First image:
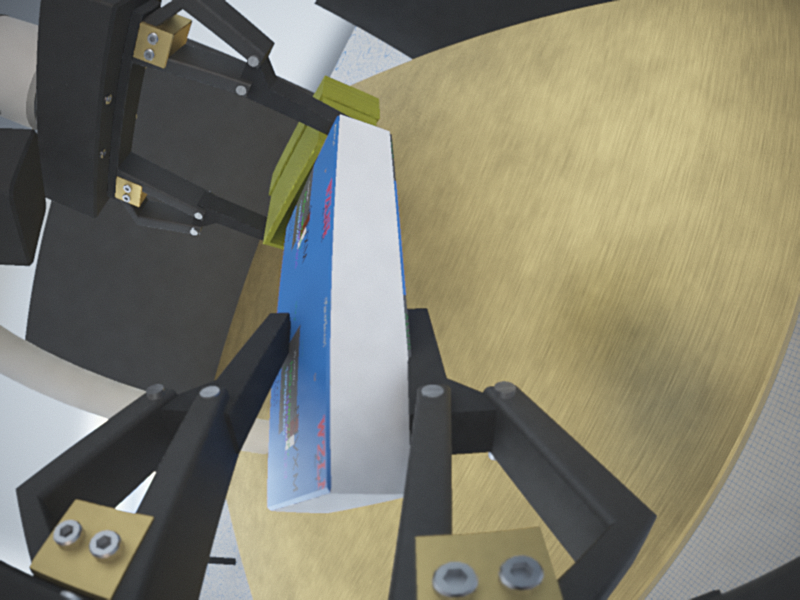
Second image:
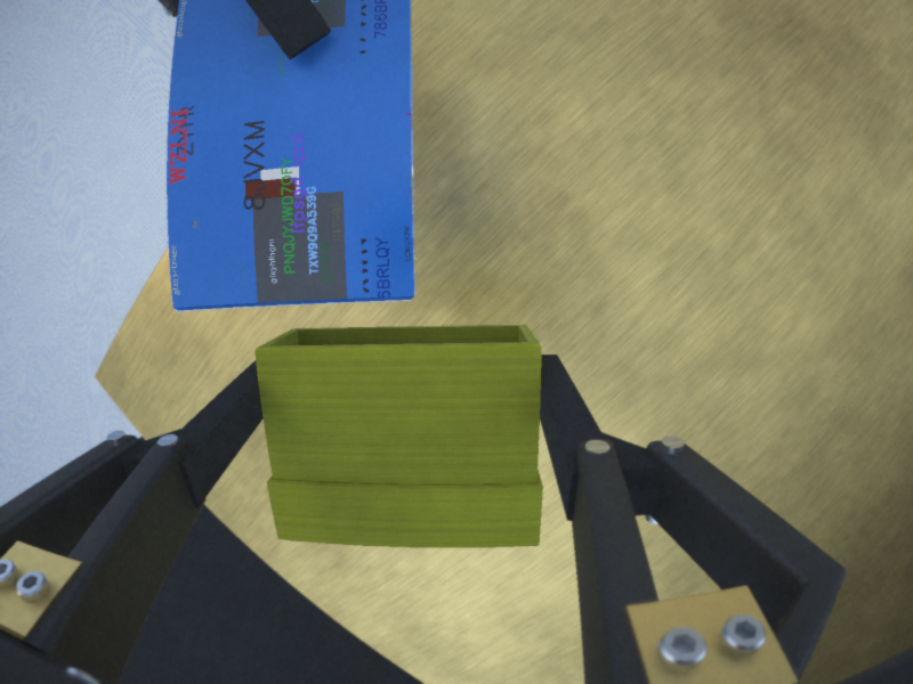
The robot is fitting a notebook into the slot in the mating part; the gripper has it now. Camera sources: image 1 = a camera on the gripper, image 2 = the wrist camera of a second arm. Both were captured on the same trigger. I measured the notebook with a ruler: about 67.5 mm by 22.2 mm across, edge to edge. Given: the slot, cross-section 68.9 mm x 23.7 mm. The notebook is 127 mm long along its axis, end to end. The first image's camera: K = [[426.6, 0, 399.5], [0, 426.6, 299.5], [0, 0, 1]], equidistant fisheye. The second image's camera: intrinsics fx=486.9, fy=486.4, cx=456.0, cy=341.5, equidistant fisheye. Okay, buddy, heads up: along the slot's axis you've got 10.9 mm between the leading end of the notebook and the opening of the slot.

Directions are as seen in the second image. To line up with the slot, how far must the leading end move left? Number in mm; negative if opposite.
-28.5

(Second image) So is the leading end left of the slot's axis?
Yes

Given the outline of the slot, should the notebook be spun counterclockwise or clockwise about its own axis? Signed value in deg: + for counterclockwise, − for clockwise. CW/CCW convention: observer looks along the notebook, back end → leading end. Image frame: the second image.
-5

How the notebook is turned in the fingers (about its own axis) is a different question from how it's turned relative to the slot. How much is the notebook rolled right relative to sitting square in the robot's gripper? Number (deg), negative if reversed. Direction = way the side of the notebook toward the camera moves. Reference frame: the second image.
-29
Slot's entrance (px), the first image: [314, 208]
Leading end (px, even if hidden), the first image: [333, 183]
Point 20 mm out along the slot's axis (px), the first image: [311, 240]
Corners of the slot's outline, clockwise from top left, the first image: [321, 150], [369, 169], [309, 254], [269, 242]
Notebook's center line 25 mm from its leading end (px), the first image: [330, 226]
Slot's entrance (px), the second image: [399, 335]
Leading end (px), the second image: [296, 300]
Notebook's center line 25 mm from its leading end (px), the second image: [292, 211]
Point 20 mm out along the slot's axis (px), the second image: [396, 263]
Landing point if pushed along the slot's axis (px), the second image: [299, 338]
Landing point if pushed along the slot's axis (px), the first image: [334, 166]
